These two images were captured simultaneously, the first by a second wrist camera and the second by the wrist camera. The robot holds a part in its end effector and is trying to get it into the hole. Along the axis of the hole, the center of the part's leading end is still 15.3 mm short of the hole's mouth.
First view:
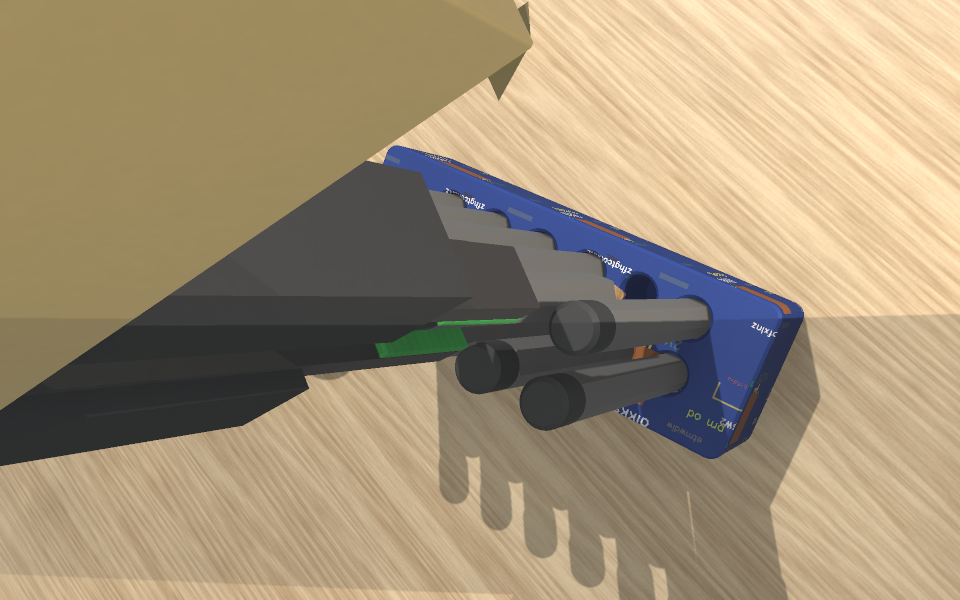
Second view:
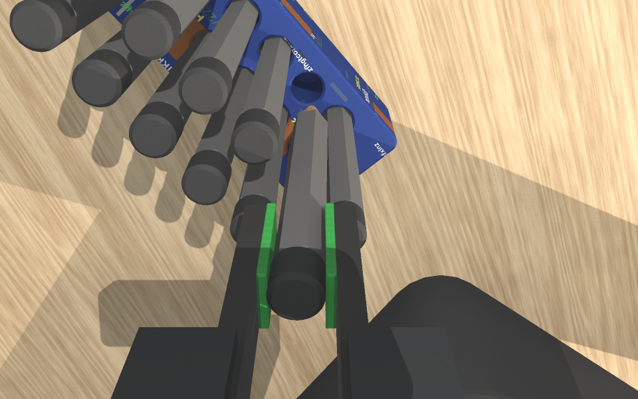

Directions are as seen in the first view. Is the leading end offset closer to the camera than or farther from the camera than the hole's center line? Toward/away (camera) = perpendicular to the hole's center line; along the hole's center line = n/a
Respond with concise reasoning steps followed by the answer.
The first view: leading end at (624, 294), hole at (636, 294)
The second view: leading end at (311, 105), hole at (307, 88)
Let g be the gap along the axis, d the offset away from the first view's camera, and s the offset downward in the first view
s ≈ 0.0 mm
In the first view it looks 3.1 mm out along the axis: 0.33 g + 0.94 d = 3.1
In the second view it looks 5.4 mm out along the axis: 0.31 g - 0.36 d + 0.88 s = 5.4
Solving: g = 15.1 mm, d = -2.0 mm
=> Closer
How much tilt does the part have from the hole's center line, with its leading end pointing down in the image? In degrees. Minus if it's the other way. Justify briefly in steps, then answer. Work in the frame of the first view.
Leading end at (624, 294)
30 mm back along its center line: (577, 295)
If it were straight, that would be at (579, 294)
The difference has a component of 0.8 px down in the image
At about 4.26 px/mm, that's 0.8 / 4.26 = 0.2 mm
Its tail end leans asin(0.2 / 30) = 0° that way
=> 0
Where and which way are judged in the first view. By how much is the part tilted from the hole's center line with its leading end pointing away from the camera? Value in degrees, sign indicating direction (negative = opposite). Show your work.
If it were straight, the part would be seen about 20° from end-on
It's seen about 21° from end-on
Its tail end leans 21 - 20 = 1° farther from the camera, so its leading end points closer to the camera
=> -1
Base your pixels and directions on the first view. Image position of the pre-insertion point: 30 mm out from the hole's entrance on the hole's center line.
(595, 294)
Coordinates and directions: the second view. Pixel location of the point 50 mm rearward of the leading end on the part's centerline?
(306, 169)
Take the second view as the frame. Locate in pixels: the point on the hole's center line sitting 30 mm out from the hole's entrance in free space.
(305, 118)
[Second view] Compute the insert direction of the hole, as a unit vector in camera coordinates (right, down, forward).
[0.00, -0.47, 0.88]
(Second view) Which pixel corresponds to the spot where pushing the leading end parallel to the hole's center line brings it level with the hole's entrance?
(312, 91)
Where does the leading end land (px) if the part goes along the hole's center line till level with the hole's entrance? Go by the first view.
(643, 294)
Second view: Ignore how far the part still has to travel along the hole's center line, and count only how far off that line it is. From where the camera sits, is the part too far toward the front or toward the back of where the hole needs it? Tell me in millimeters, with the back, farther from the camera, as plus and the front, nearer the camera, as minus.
+0.8 mm
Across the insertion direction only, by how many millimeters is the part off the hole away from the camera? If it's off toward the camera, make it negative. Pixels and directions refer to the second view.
+0.8 mm
